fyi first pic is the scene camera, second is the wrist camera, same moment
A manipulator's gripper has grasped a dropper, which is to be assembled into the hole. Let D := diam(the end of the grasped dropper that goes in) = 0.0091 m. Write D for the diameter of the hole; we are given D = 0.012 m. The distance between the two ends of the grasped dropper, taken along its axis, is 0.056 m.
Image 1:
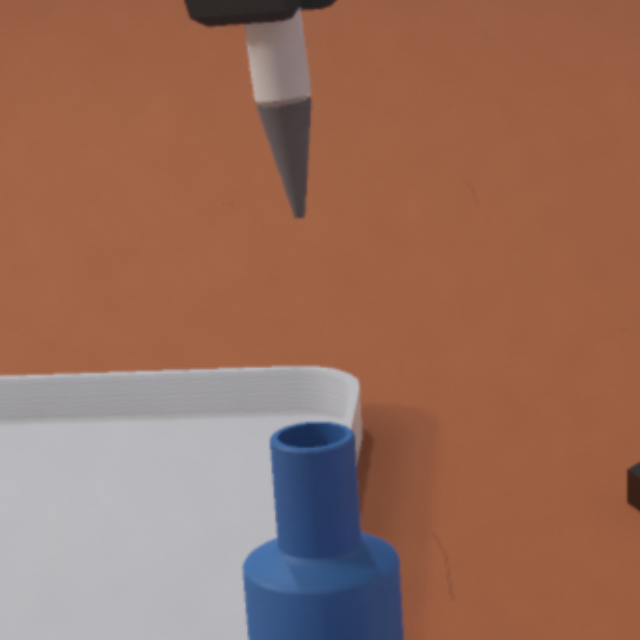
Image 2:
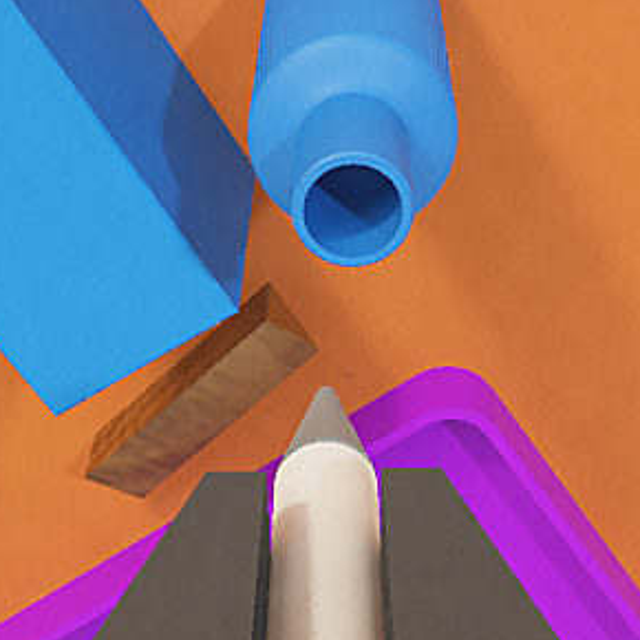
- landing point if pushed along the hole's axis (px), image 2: [330, 230]
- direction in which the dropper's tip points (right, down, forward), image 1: [0.14, 0.94, 0.30]
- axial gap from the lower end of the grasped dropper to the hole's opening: 39.5 mm
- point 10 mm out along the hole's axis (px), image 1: [308, 380]

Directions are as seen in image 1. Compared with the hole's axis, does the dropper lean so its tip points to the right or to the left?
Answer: right

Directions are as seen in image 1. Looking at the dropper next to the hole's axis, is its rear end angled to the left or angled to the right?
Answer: left
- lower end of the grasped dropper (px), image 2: [325, 394]
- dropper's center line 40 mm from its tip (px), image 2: [325, 608]
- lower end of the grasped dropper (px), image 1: [299, 217]
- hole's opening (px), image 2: [352, 211]

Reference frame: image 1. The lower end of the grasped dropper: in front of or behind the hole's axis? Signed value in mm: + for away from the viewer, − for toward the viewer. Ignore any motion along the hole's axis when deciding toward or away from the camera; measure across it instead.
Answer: -3.6

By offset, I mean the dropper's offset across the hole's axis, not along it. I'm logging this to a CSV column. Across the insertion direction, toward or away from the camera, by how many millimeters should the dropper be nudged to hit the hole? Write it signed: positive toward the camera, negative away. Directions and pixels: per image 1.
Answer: -3.6
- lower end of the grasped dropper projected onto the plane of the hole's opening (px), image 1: [315, 442]

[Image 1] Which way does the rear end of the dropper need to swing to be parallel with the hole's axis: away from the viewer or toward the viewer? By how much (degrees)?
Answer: toward, 3 deg

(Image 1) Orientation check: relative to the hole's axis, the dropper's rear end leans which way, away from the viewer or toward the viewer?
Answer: away
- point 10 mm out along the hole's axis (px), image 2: [352, 247]

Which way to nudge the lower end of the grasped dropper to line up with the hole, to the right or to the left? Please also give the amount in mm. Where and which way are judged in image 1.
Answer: left, 0.5 mm
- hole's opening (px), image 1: [311, 435]

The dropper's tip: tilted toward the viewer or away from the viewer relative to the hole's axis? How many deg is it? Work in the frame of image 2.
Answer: away, 5 deg
